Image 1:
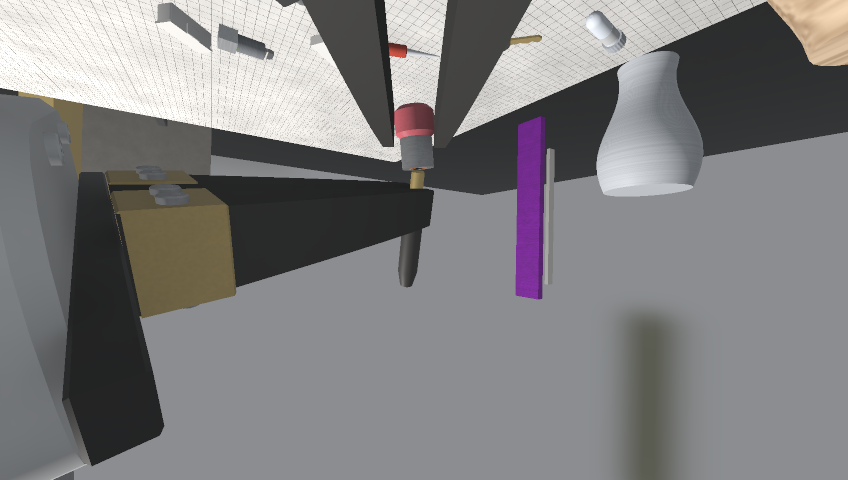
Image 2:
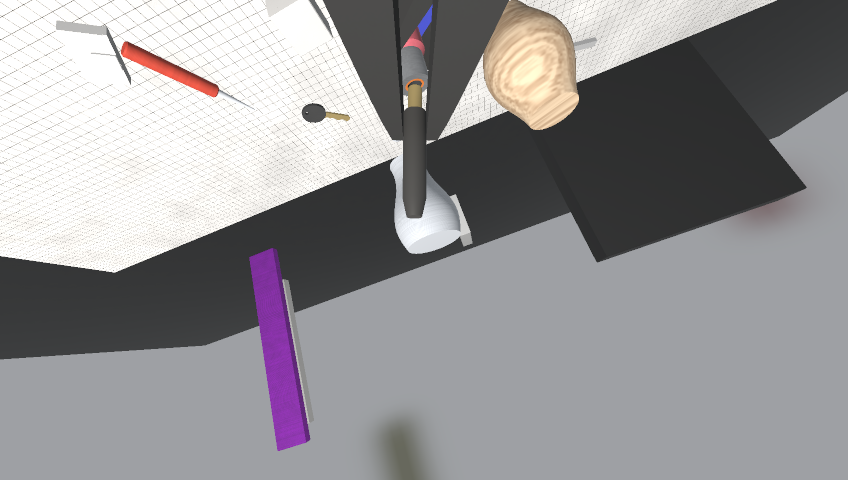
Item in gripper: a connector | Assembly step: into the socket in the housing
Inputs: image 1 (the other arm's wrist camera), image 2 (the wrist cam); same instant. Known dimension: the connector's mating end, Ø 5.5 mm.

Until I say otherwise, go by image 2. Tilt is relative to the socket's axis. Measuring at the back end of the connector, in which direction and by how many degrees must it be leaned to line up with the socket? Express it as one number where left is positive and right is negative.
-15°

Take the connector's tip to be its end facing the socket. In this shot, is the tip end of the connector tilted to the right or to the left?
It's tilted to the right.

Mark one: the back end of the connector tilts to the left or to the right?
left

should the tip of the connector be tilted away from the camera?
no

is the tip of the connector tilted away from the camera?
yes

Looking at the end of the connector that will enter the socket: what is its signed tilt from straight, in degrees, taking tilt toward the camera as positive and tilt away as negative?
-3°
